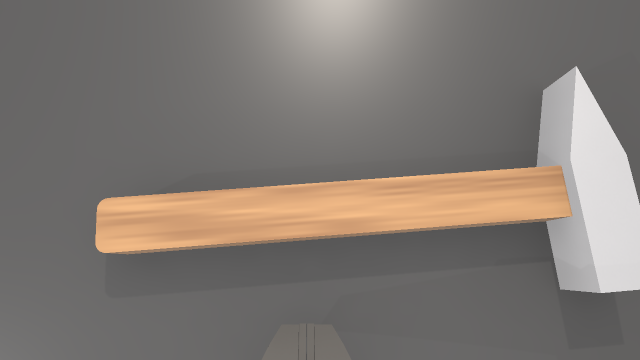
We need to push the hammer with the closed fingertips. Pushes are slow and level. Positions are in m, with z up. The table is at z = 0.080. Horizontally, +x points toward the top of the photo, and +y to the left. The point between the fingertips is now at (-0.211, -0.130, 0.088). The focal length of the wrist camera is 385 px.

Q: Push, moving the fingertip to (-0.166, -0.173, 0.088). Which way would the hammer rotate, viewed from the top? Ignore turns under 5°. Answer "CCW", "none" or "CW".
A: CW

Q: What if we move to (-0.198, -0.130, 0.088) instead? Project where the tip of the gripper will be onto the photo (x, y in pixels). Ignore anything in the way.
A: (306, 291)
